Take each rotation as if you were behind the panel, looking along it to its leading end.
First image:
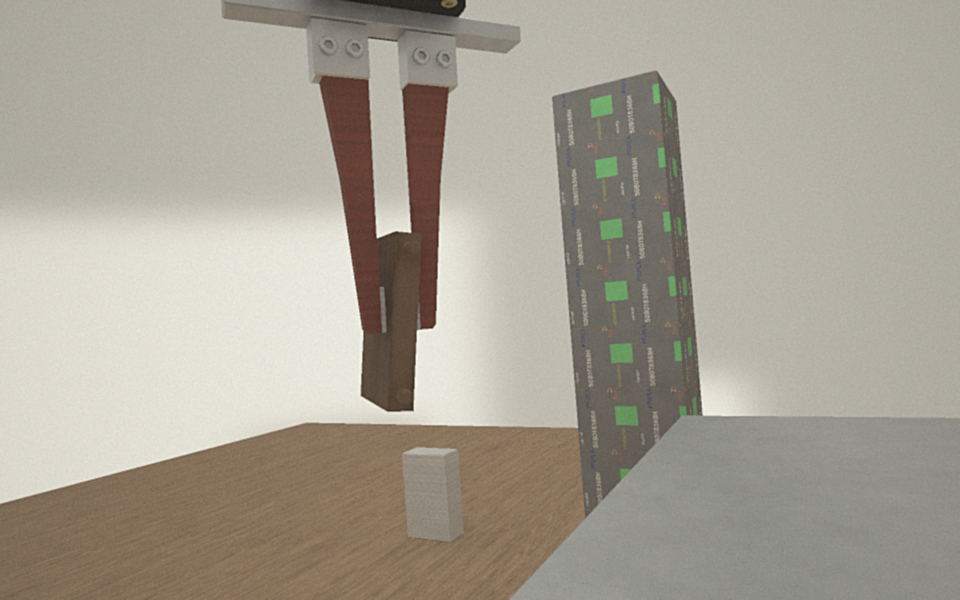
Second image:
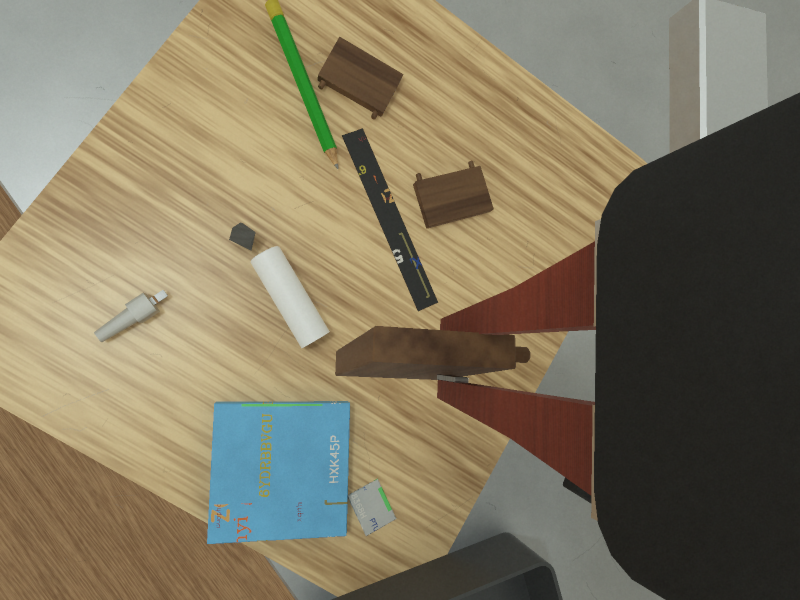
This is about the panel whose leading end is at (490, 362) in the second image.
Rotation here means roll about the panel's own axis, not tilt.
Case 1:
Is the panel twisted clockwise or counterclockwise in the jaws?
counterclockwise
